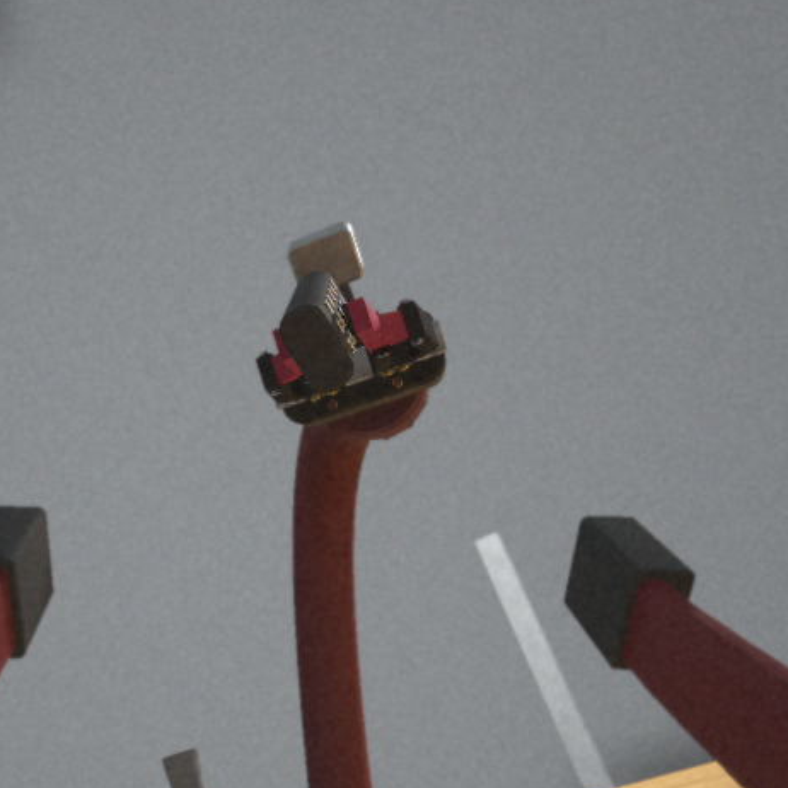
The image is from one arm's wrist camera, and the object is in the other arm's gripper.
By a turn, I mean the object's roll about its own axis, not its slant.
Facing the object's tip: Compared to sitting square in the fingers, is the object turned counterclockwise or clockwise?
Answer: Counterclockwise
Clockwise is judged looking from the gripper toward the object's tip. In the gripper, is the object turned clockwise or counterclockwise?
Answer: Clockwise
